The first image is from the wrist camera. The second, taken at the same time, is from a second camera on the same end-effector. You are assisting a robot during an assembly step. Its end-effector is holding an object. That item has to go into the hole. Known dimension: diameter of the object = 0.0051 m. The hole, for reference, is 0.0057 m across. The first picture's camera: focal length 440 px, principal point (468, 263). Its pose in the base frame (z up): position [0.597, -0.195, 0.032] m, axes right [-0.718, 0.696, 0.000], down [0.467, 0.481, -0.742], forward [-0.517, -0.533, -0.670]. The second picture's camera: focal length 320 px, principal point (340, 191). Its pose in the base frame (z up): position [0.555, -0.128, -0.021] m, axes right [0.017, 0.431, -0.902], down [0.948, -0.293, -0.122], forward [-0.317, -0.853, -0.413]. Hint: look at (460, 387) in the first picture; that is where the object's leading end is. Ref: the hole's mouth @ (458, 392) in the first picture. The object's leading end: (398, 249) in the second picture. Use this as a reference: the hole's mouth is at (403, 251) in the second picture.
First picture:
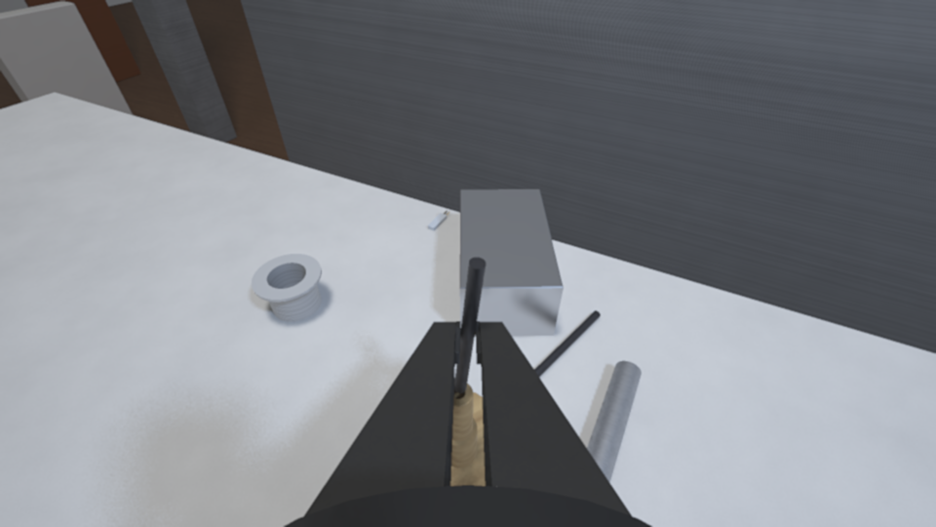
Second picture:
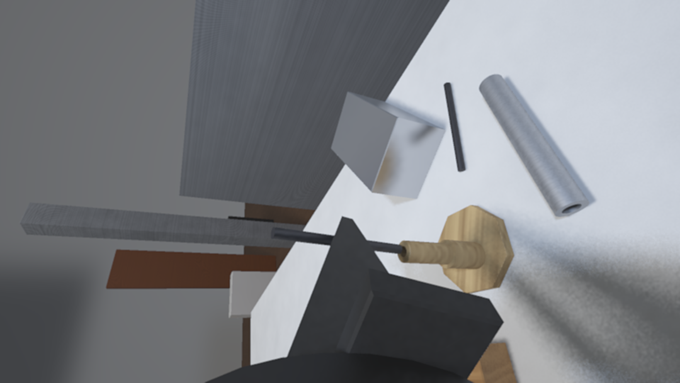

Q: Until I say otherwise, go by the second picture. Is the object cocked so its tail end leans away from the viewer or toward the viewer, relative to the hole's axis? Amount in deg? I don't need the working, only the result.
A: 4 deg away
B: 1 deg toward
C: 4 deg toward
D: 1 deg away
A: C
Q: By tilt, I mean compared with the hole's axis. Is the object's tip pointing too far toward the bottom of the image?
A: Yes
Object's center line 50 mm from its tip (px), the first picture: (471, 304)
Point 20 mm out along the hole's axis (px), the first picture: (457, 363)
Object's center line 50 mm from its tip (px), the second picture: (312, 238)
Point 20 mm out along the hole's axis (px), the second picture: (370, 249)
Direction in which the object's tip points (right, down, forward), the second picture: [0.87, 0.18, 0.46]
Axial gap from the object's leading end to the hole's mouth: 2.5 mm
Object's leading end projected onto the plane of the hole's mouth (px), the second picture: (402, 249)
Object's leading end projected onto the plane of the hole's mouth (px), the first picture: (460, 390)
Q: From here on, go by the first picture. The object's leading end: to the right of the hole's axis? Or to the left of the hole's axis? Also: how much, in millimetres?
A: Right, 0.7 mm
